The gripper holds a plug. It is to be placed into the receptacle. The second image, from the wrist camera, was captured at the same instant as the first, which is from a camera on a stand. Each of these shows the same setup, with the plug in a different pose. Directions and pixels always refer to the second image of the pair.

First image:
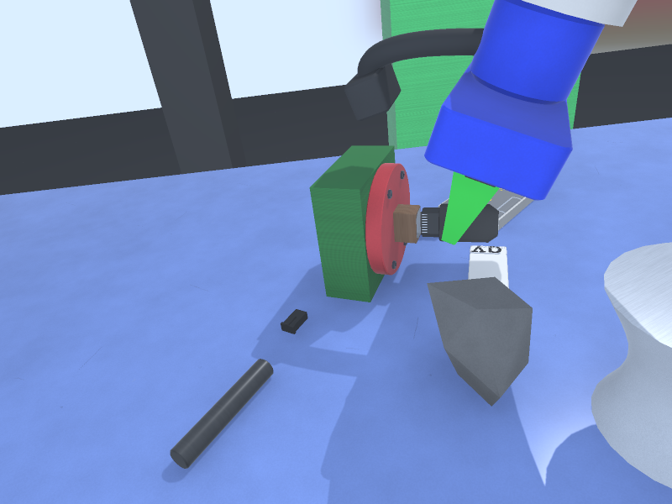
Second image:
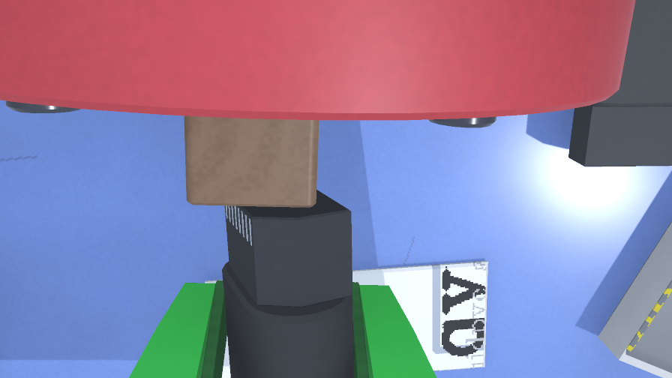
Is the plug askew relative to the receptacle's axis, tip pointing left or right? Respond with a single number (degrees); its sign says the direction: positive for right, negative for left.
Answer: -4

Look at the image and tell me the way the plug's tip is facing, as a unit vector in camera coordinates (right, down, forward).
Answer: [-0.02, -0.96, -0.28]

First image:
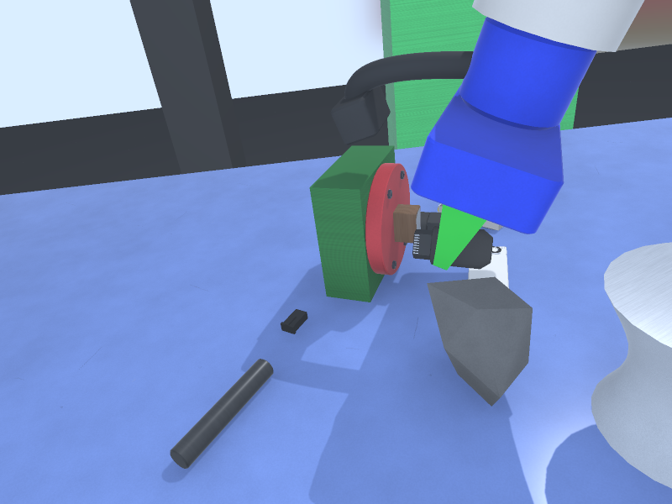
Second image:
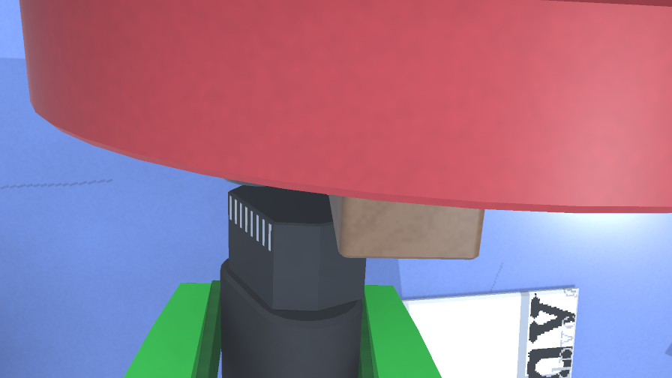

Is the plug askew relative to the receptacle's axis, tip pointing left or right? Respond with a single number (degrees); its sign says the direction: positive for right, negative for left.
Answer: 0

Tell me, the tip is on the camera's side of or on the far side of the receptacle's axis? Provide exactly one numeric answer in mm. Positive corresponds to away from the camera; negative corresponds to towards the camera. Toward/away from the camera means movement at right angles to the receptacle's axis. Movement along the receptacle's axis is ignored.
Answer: +7.1

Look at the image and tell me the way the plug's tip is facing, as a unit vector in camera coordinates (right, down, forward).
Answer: [0.04, -0.95, -0.30]

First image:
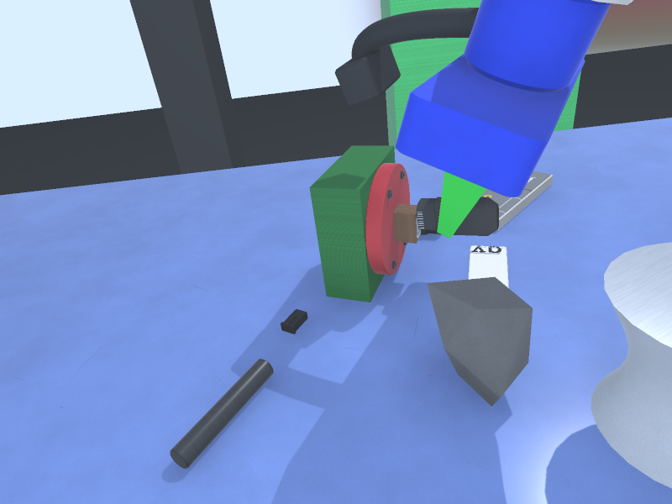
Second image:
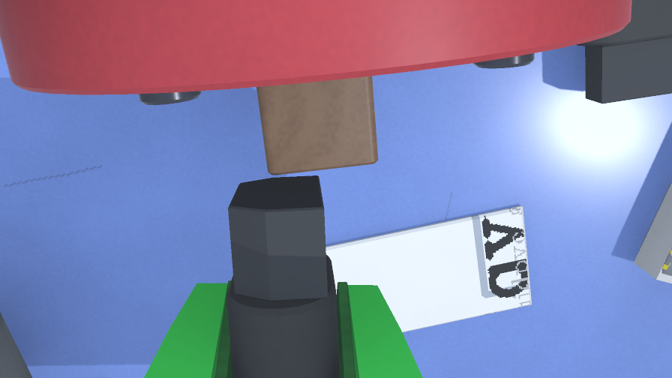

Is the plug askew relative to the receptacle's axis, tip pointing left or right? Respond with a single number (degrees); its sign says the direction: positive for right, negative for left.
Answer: +4

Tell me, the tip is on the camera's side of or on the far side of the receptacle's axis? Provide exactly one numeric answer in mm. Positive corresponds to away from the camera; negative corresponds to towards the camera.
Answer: -10.3

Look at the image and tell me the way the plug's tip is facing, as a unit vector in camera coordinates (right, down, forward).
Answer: [-0.04, -0.97, -0.23]

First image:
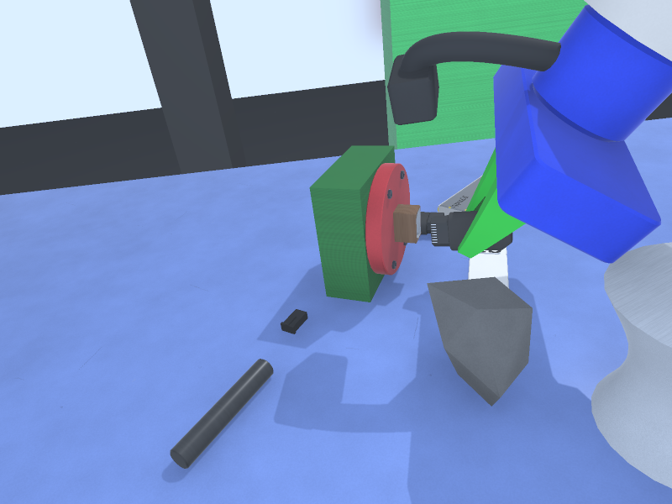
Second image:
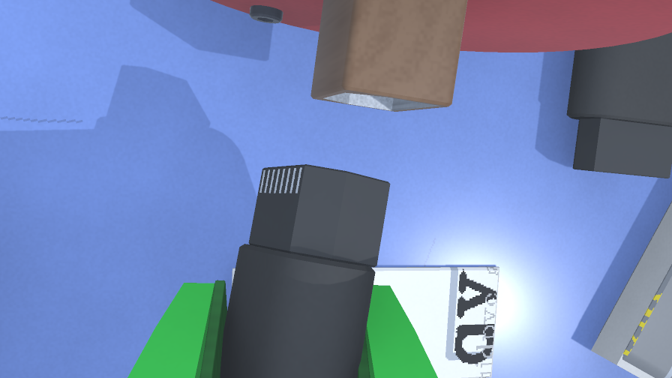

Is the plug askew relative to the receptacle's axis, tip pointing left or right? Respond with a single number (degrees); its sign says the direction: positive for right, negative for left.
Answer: +2

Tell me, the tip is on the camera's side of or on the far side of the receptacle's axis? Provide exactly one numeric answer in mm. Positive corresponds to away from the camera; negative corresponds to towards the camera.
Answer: -0.1

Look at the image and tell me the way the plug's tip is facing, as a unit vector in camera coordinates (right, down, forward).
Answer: [0.17, -0.98, 0.10]

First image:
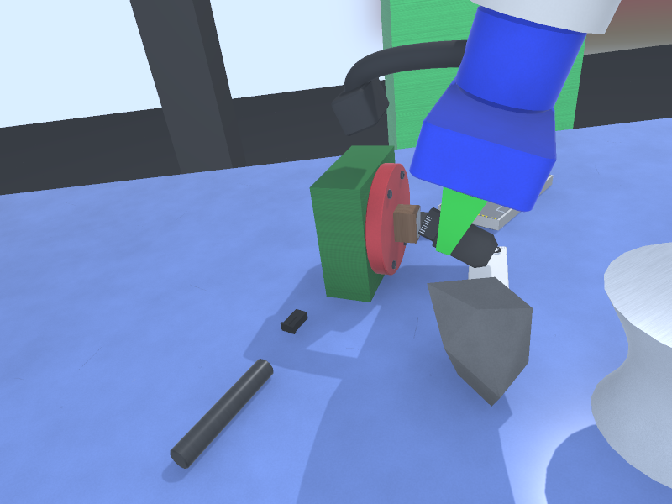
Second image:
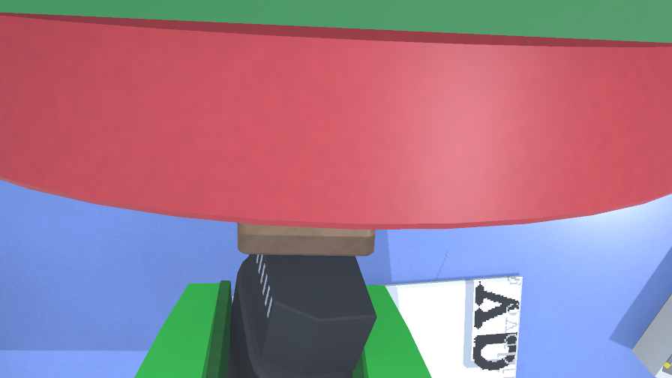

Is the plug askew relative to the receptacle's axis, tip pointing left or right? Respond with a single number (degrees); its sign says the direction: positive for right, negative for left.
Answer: +9

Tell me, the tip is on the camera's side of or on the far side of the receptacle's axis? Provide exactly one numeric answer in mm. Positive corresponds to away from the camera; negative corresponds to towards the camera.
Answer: -2.2

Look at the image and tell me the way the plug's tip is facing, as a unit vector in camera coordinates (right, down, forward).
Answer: [0.21, -0.74, -0.64]
